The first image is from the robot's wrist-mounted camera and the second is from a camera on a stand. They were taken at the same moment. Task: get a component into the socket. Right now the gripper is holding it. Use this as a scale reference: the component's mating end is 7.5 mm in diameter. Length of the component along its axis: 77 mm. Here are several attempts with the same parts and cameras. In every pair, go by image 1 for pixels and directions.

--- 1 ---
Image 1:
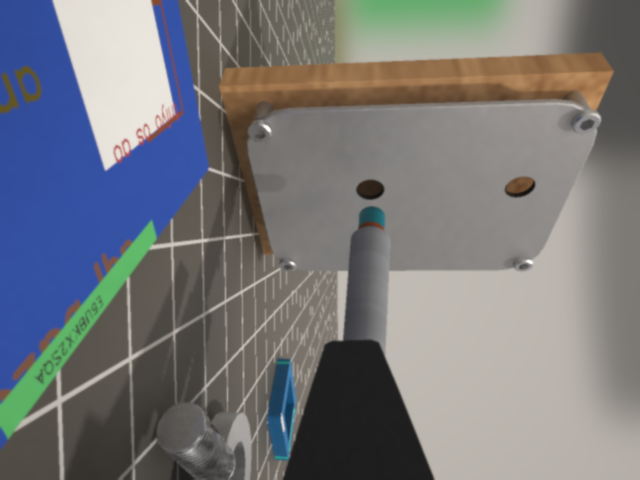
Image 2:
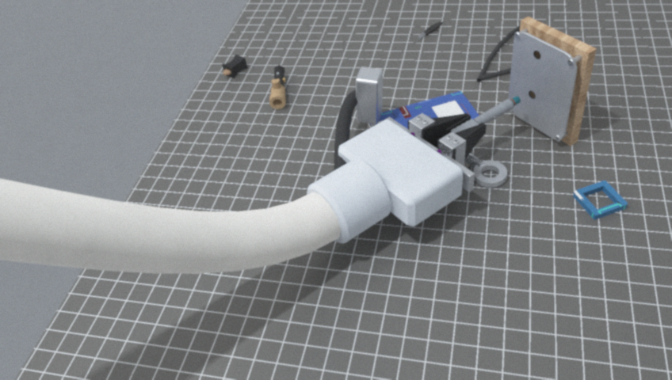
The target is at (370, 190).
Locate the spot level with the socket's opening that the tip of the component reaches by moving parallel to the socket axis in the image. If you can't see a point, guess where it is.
(370, 180)

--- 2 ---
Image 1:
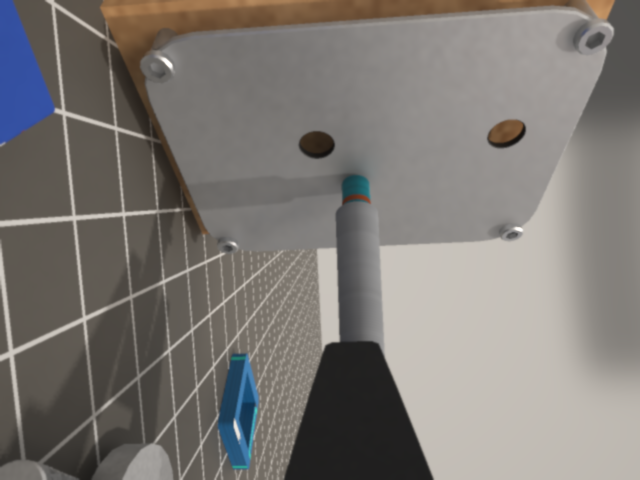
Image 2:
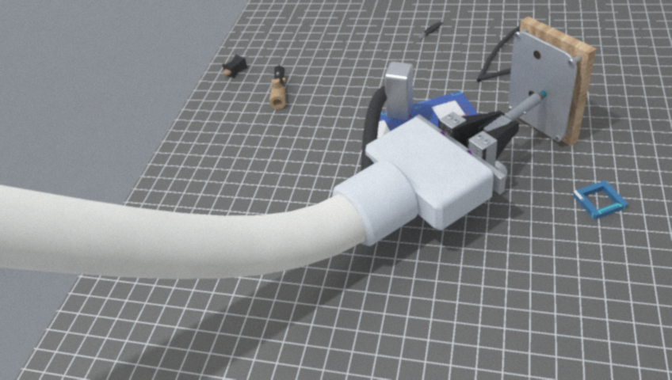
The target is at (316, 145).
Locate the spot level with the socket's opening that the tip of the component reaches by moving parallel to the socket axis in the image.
(355, 182)

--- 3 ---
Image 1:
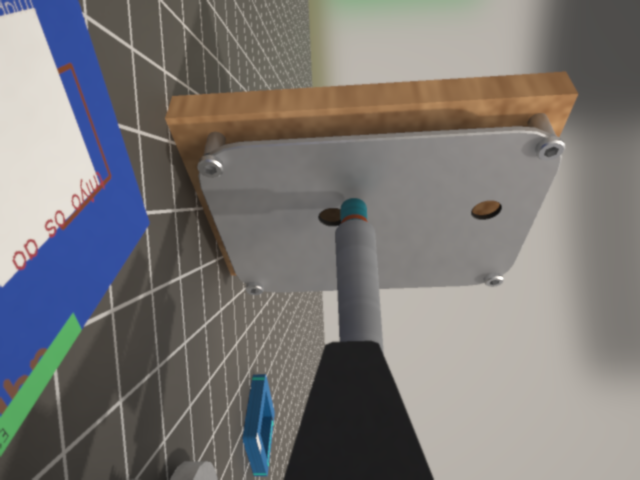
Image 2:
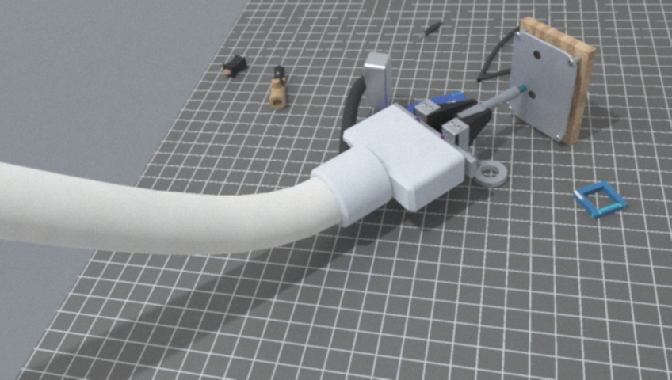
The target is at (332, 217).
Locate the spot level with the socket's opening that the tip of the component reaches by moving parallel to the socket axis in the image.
(353, 198)
